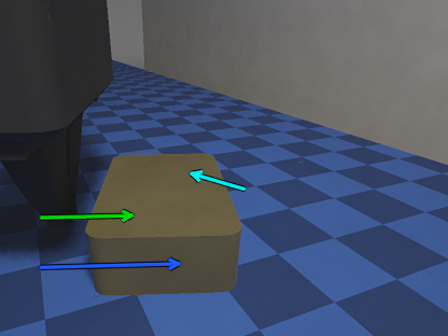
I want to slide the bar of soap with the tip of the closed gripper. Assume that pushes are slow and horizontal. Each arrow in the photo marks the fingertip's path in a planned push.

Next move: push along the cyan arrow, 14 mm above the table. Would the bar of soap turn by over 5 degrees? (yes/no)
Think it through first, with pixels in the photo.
The push goes from [244, 189] to [191, 173].
In the photo, it goes mostly left.
The center of mass is at [164, 209].
The push's line passes above the center of mass.
Pushing left, above the center of mass, turns it counterclockwise.
Answer: yes
